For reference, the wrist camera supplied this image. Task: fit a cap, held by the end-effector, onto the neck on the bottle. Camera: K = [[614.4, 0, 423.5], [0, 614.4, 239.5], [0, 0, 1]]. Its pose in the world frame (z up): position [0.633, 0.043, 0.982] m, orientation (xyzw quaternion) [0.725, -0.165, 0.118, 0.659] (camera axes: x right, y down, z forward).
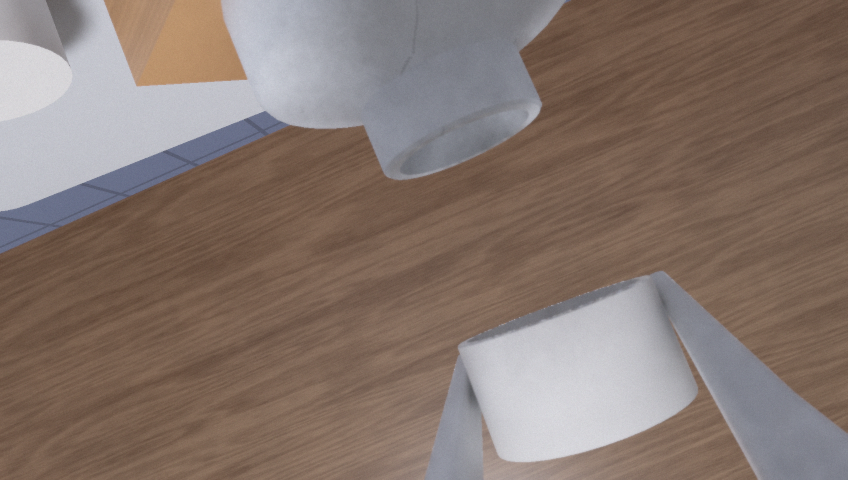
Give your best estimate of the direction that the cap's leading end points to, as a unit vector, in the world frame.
[0.04, -0.02, -1.00]

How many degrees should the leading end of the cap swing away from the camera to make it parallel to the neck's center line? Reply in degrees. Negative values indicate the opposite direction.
-1

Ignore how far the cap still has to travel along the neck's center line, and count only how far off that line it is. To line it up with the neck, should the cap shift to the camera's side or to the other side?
the camera's side

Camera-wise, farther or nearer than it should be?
Farther

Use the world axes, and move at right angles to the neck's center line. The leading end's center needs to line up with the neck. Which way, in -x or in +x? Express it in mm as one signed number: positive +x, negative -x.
-3.0

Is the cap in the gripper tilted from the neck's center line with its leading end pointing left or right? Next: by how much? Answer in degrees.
Right, 2 degrees

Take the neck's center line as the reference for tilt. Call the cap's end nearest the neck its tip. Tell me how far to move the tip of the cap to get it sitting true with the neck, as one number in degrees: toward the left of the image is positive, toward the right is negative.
2°

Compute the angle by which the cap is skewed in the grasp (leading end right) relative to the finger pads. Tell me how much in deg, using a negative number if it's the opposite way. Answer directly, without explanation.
3

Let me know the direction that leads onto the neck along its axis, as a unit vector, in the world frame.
[0.00, 0.00, -1.00]

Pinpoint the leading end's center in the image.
(551, 310)

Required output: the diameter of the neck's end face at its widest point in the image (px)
165 px

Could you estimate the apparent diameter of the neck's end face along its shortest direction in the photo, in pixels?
36 px

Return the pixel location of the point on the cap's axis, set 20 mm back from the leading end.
(585, 396)

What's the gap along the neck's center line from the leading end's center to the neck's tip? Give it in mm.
42.0 mm

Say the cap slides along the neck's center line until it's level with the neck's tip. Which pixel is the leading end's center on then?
(476, 141)

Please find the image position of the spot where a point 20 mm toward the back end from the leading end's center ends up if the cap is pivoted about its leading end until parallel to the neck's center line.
(588, 395)

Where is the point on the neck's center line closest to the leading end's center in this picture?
(539, 316)

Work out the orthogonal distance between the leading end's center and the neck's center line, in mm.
3.7 mm
